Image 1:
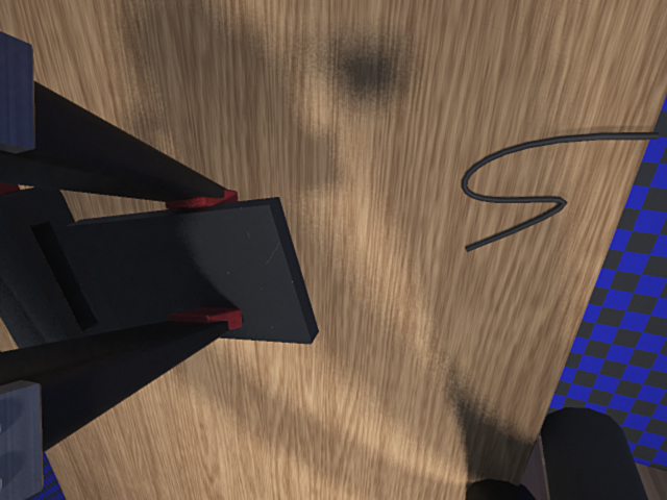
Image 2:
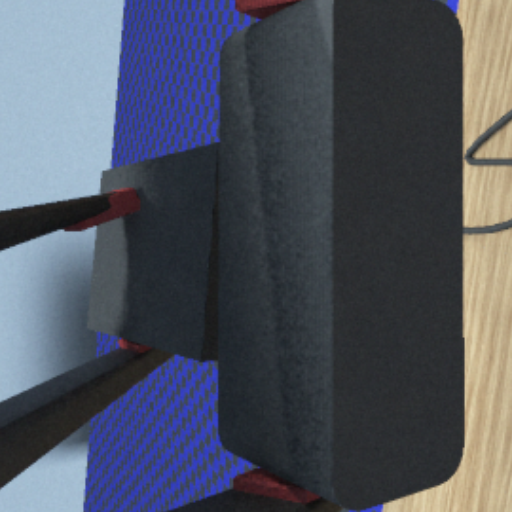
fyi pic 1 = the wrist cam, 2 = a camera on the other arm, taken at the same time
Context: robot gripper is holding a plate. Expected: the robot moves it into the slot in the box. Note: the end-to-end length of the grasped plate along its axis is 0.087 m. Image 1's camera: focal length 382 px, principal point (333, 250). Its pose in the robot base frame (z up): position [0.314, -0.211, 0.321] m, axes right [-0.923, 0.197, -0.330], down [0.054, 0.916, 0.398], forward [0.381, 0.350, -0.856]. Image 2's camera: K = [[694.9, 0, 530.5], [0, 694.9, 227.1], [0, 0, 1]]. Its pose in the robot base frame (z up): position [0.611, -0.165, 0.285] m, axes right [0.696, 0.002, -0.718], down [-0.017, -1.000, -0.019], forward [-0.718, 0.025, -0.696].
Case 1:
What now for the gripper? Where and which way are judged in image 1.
Roll the plate 4° clockwise, as seen from its tail end. Then guide it straight in.
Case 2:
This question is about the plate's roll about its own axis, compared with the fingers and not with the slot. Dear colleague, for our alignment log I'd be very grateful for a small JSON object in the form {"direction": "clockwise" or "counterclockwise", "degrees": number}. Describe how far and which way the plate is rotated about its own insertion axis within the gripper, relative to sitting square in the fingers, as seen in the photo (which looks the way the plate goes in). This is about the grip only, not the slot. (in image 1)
{"direction": "counterclockwise", "degrees": 27}
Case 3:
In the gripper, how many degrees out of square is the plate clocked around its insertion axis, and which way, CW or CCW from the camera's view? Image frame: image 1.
27° CCW
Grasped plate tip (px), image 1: (102, 278)
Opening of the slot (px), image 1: (67, 278)
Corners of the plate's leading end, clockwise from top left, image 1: (64, 226), (80, 219), (135, 321), (123, 331)
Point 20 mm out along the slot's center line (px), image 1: (98, 277)
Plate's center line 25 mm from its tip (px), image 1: (148, 277)
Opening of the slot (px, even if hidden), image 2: (274, 252)
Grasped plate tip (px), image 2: (225, 251)
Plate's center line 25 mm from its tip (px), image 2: (182, 250)
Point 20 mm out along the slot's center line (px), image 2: (231, 251)
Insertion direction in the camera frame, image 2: [0.72, -0.02, -0.69]
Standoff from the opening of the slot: 22.9 mm
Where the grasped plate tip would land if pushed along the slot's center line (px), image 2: (274, 252)
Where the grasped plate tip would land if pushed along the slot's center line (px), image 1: (66, 278)
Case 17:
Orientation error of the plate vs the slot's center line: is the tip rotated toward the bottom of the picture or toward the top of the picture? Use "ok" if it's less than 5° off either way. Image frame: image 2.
ok
